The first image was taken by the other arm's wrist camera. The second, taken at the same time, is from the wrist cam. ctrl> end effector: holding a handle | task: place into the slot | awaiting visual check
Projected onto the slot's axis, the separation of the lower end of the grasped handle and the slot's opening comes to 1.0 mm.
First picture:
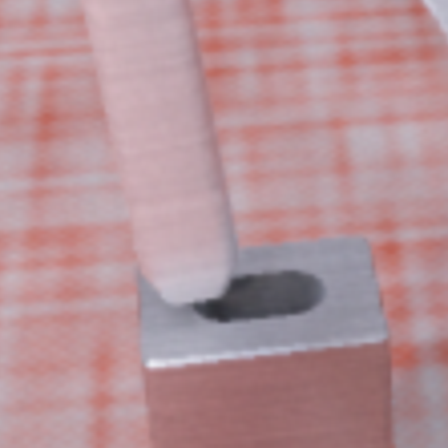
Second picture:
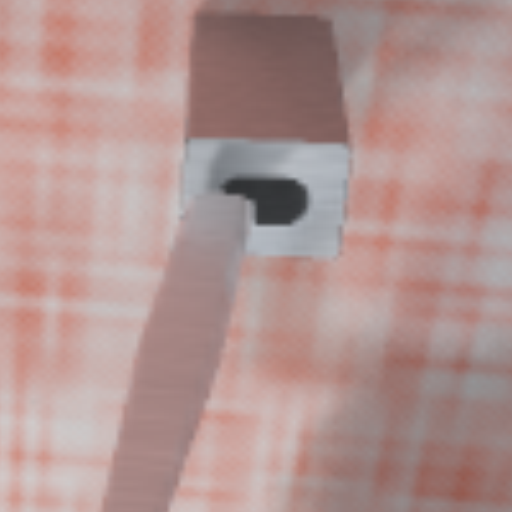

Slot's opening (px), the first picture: (259, 296)
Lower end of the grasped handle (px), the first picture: (197, 294)
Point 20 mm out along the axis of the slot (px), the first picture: (245, 138)
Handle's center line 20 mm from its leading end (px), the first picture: (162, 127)
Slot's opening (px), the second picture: (263, 200)
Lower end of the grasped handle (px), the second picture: (222, 201)
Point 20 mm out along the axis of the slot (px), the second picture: (265, 259)
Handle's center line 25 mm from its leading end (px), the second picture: (206, 256)
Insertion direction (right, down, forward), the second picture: [0.05, -0.57, 0.82]
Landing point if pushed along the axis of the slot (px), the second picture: (222, 198)
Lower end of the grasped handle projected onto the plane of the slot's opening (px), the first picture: (198, 302)
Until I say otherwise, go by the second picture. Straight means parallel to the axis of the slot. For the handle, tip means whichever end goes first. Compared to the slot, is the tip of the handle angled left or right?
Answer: Right.
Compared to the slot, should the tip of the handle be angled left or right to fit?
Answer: Left.
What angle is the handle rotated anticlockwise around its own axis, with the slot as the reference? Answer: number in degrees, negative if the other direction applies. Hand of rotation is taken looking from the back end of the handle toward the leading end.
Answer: 0
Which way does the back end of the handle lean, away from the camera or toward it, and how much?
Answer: Toward the camera, 7 degrees.
